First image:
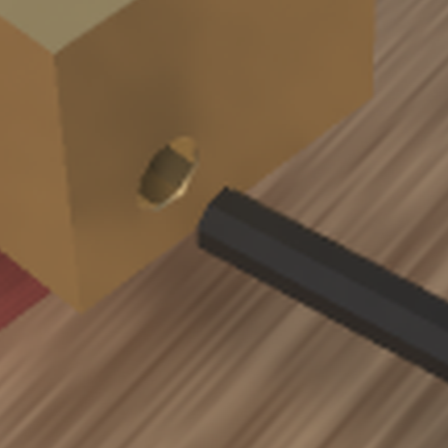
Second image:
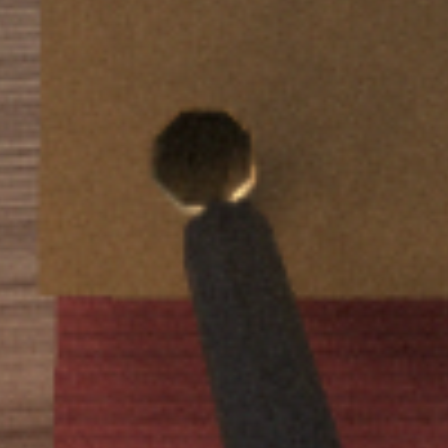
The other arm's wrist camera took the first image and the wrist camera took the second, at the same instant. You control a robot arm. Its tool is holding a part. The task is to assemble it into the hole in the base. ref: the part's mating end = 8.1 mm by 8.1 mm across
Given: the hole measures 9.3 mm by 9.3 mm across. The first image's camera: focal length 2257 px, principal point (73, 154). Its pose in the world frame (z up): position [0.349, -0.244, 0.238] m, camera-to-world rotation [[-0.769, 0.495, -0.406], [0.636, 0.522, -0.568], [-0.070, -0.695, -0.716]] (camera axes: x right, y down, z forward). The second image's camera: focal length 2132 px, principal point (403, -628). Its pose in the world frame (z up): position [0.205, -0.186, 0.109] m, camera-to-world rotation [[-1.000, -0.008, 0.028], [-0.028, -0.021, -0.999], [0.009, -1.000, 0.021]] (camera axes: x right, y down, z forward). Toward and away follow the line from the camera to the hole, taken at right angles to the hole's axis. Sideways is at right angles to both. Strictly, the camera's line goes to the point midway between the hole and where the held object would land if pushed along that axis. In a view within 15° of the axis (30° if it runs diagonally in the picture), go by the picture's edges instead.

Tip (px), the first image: (215, 217)
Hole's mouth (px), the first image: (168, 174)
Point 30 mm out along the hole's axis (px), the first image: (349, 305)
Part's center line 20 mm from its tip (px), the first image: (352, 290)
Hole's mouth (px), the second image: (203, 159)
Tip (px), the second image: (226, 241)
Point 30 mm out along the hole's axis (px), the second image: (175, 286)
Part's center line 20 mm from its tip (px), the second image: (253, 340)
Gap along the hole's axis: 5.2 mm
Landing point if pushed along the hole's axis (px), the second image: (230, 220)
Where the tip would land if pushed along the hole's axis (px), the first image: (185, 195)

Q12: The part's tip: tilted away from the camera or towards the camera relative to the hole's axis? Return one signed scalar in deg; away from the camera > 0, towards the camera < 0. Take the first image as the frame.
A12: -7

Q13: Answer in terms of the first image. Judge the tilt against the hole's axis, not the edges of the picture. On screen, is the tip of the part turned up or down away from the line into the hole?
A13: down

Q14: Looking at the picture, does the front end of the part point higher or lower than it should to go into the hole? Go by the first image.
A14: lower

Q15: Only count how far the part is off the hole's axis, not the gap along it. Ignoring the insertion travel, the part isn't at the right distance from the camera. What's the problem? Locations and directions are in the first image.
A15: It's too far from the camera.

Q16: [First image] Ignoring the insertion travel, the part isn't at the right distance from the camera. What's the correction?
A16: Bring it closer to the camera.

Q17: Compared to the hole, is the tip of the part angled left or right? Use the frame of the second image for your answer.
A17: Left.

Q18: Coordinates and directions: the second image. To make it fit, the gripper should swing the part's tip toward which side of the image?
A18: Right
